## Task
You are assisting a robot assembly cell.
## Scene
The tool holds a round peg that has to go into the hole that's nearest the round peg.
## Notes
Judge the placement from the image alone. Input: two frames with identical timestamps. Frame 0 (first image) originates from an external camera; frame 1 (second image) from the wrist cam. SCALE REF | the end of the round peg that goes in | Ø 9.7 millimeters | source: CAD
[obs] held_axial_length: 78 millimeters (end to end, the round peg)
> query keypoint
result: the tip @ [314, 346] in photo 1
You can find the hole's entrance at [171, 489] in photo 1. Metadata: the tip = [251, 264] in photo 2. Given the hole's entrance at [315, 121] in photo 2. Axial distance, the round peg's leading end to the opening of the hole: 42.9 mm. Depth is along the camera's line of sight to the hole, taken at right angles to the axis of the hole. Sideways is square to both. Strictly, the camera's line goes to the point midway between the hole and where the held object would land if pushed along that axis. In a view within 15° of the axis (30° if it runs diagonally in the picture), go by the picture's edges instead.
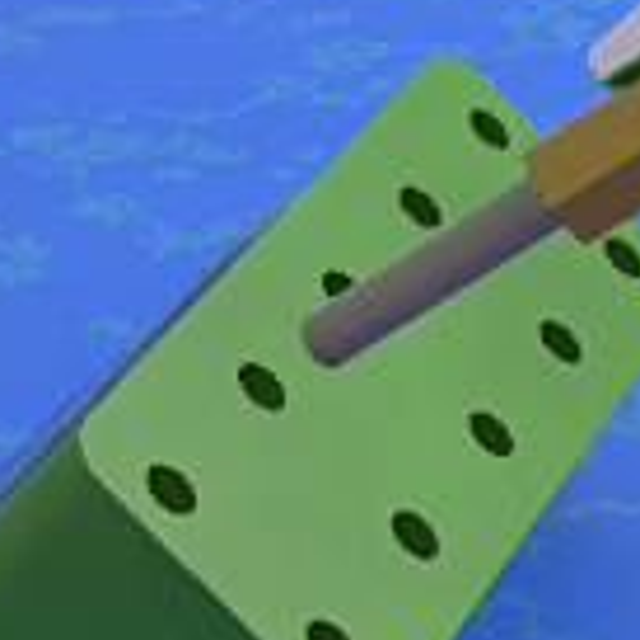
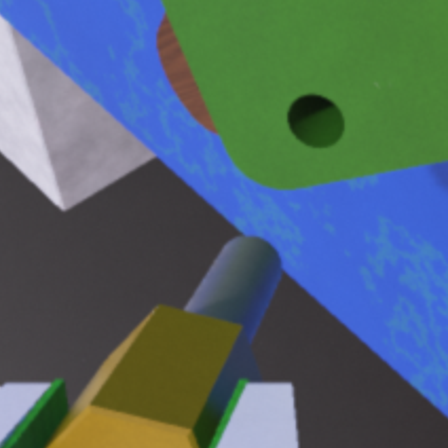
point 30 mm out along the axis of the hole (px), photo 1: [275, 388]
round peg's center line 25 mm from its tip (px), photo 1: [441, 266]
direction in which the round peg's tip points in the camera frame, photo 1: [-0.73, 0.52, 0.45]
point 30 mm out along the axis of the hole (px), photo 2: [271, 207]
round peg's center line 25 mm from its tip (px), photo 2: [222, 318]
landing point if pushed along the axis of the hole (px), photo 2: [317, 134]
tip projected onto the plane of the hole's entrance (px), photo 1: [163, 493]

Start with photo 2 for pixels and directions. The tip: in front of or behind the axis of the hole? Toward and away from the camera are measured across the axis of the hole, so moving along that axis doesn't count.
behind

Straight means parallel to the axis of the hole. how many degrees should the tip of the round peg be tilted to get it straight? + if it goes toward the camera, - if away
+18°

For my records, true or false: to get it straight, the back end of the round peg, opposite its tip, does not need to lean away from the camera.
False
